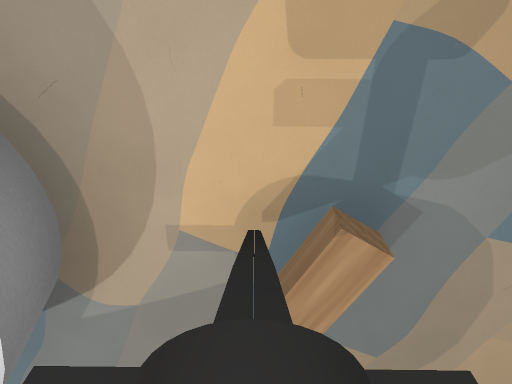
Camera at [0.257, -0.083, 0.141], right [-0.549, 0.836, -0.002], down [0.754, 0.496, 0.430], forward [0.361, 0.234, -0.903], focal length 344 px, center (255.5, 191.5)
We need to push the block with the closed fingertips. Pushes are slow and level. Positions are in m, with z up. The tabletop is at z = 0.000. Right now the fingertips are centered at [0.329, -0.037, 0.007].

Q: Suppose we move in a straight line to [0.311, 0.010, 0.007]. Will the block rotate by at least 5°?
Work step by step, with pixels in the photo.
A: The push goes from [254, 233] to [358, 253].
In the photo, it goes mostly right.
The center of mass is at [325, 273]. Projected to the push's height, it's at [324, 269].
The push's line passes above the center of mass.
Pushing right, above the center of mass, turns it clockwise.
Answer: Yes

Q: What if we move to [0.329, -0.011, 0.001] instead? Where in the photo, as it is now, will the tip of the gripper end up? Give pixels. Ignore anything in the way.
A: [298, 251]
